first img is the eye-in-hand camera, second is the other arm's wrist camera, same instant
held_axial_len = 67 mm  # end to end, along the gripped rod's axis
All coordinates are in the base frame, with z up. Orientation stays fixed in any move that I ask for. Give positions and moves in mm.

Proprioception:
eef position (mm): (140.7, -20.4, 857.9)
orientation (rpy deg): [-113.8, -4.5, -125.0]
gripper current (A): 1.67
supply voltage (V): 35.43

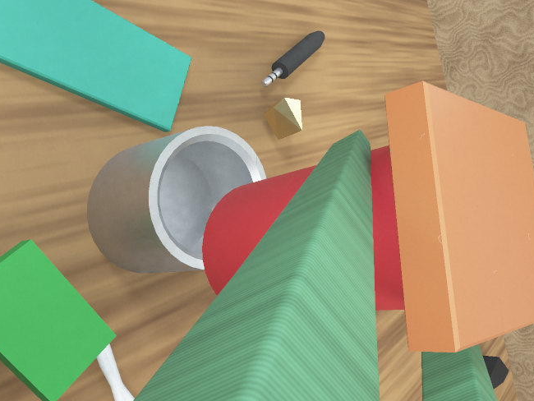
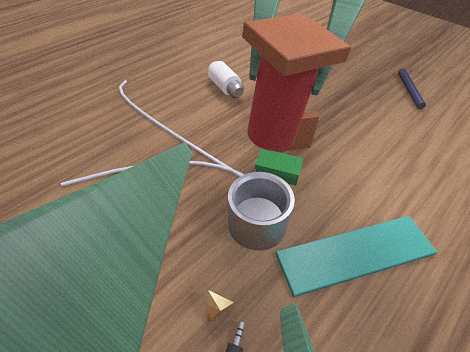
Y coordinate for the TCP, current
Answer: -20.4 mm
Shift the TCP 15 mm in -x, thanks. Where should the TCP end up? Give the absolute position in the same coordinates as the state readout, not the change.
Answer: (125.7, -20.4, 857.9)
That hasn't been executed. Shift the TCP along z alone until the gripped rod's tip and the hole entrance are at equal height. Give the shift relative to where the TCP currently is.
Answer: (0.0, 0.0, -34.8)
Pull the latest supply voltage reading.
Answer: 35.43 V
